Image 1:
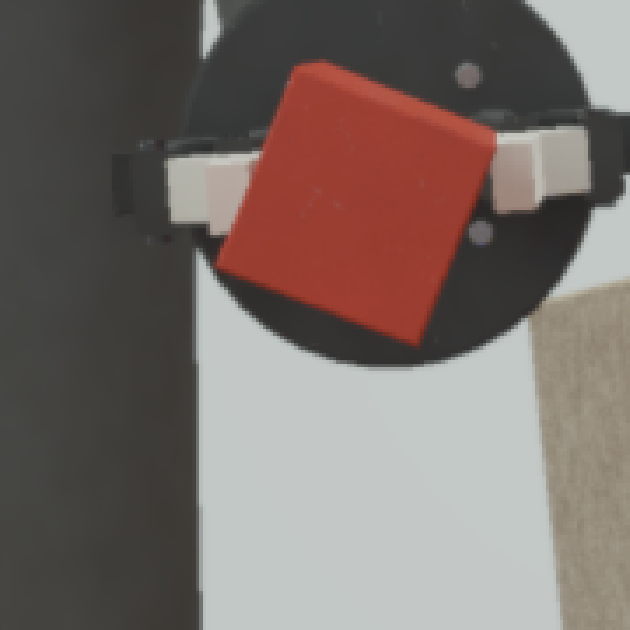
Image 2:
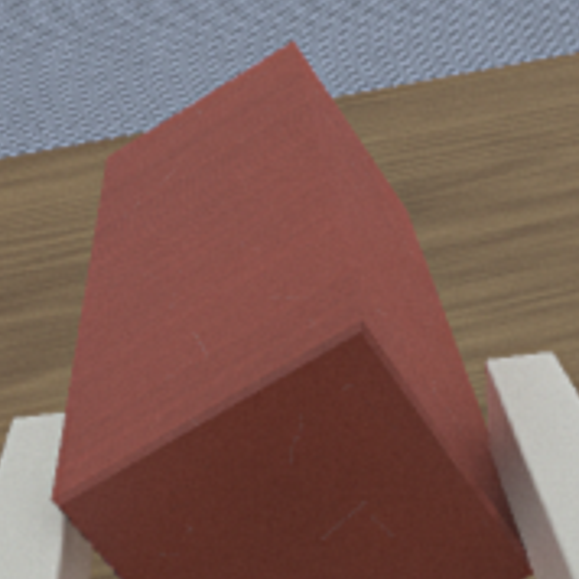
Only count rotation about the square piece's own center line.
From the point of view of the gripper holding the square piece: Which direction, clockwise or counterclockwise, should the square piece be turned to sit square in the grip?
clockwise
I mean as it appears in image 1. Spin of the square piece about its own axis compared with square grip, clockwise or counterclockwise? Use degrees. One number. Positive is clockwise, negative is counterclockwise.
26
